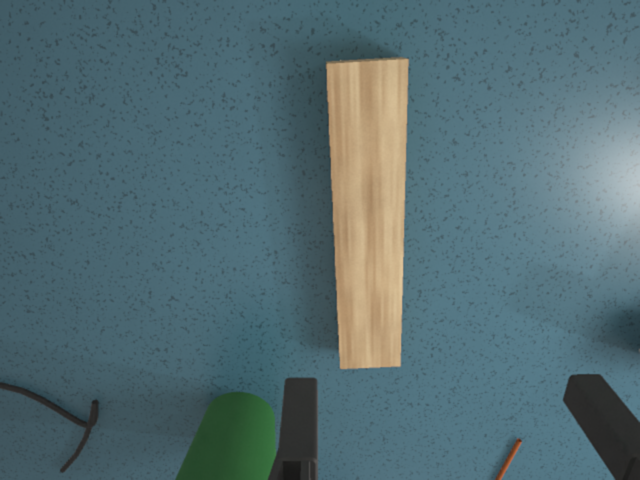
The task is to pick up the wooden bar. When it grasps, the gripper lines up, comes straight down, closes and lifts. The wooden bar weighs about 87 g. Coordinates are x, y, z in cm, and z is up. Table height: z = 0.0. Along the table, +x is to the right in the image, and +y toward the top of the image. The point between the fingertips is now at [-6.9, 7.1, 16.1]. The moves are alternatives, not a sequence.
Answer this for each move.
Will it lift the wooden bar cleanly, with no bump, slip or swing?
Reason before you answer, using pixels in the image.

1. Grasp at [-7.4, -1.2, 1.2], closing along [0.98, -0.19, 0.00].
Open fingertips: [311, 314] and [414, 331]
Their height above the table: 1.2 cm
Way in: clear.
The fingers overlap it by 0.7 cm from their tips.
Width at the pads: 4.2 cm
Once gripped, the pads press on it about 10° from head-on.
Weight: about 87 g
Center of mass: [367, 231], 6.6 cm horizontally from the middle of where it's gripped
The pads can hold that.
Answer: Yes.

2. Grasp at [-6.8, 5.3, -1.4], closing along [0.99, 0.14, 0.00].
Open fingertips: [320, 223] and [427, 209]
Their height above the table: -1.4 cm
Way in: a finger hits the table at [306, 226].
Answer: No.

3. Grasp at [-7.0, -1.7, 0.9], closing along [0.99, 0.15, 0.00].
Open fingertips: [317, 334] and [421, 320]
Their height above the table: 0.9 cm
Way in: clear.
The fingers overlap it by 0.9 cm from their tips.
Width at the pads: 4.0 cm
Once gripped, the pads press on it about 5° from head-on.
Weight: about 87 g
Center of mass: [367, 231], 7.0 cm horizontally from the middle of where it's gripped
The pads can hold that.
Answer: Yes.

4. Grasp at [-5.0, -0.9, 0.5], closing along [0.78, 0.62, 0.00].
Open fingertips: [356, 340] and [442, 285]
Their height above the table: 0.5 cm
Way in: a finger hits the wooden bar at [360, 355].
Answer: No.

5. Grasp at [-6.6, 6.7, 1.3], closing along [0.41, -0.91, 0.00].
Open fingertips: [361, 159] and [403, 261]
Their height above the table: 1.3 cm
Way in: a finger hits the wooden bar at [355, 163].
Answer: No.
